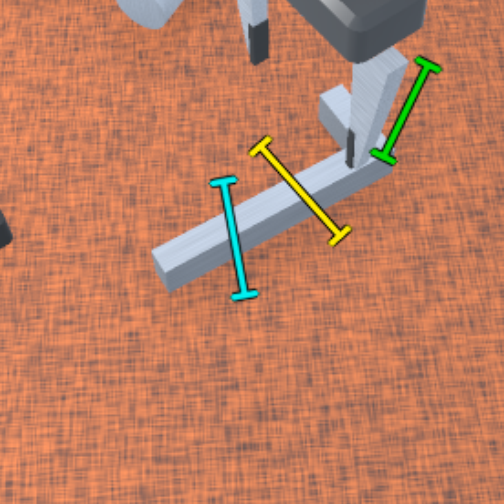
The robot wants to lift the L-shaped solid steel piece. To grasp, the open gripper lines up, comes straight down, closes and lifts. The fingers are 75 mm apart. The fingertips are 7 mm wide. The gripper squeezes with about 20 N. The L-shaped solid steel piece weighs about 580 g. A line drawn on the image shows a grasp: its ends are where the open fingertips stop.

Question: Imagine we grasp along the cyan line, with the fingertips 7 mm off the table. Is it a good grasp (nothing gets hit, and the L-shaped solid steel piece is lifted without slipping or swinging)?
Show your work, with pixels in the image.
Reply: Open fingertips: [223, 181] and [244, 295]
Way in: clear.
The fingers overlap it by 17 mm from their tips.
Width at the pads: 19 mm
Once gripped, the pads press on it about 20° from head-on.
Weight: about 580 g
Center of mass: [292, 191], 43 mm horizontally from the middle of where it's gripped
That's more twist than the pads can resist.
Answer: No
